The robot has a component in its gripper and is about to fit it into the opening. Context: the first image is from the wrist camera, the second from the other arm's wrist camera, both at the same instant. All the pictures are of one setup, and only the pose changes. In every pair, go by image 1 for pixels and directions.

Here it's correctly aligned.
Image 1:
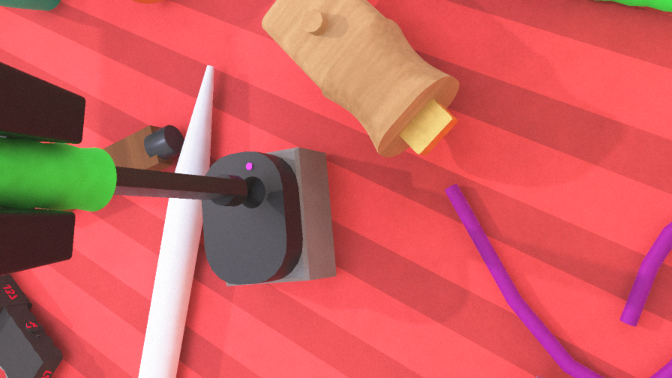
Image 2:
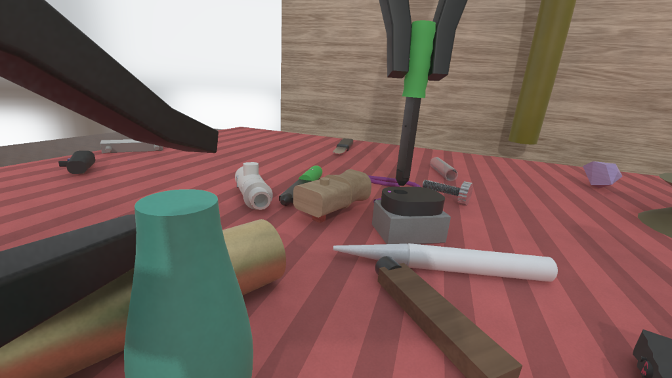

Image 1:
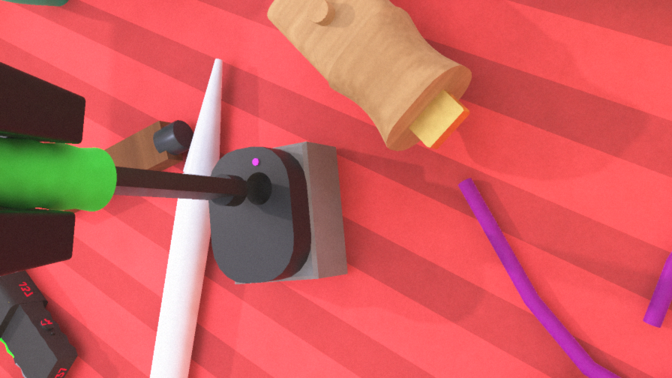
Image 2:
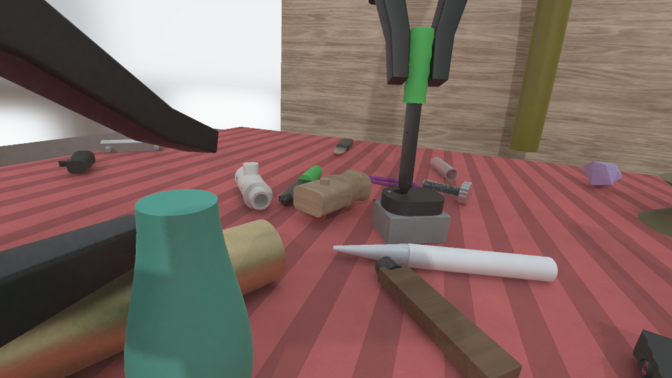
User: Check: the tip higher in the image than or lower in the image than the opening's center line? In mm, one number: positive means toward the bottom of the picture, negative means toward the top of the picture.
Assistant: 1
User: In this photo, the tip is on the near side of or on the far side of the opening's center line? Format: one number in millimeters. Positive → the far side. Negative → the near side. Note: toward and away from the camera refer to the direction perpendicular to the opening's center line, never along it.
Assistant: 4
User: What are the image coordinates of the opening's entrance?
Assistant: [258, 188]
